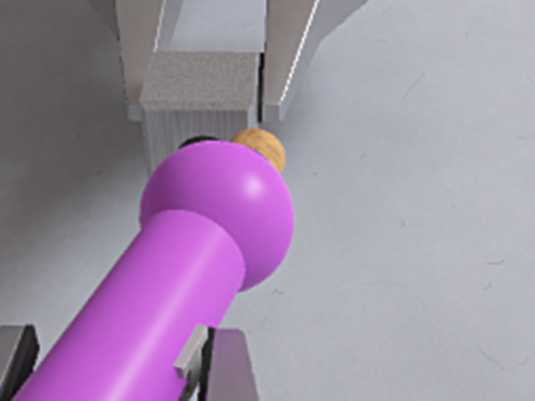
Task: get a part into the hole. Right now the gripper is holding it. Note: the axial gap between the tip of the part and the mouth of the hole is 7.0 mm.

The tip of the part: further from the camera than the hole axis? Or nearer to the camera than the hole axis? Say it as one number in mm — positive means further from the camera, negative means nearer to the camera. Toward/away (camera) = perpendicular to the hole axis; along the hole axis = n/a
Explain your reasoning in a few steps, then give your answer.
Tip at [259, 152], hole at [204, 158]
Gap along the axis ≈ 7.0 mm
Pushed straight in, it lands at [260, 124]
Its miss has a component of 37.6 px nearer to the camera
Scale that way ≈ 4.62 px/mm
Offset = 37.6 / 4.62 = 8.1 mm
So: -8.1

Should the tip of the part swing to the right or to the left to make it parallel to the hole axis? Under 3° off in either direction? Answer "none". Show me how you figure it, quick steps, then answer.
Tip at [259, 152]
30 mm back along its center line: [175, 281]
If it were straight, that would be at [251, 302]
The difference has a component of 77.7 px to the left
At about 7.77 px/mm, that's 77.7 / 7.77 = 10.0 mm
Its tail end leans asin(10.0 / 30) = 19° that way, so its tip points to the right
So: Left

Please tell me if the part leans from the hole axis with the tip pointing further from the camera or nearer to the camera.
Further

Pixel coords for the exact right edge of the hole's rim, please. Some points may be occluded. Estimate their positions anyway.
[233, 160]

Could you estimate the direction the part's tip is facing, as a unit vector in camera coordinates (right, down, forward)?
[0.31, -0.44, 0.84]

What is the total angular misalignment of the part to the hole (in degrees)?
20
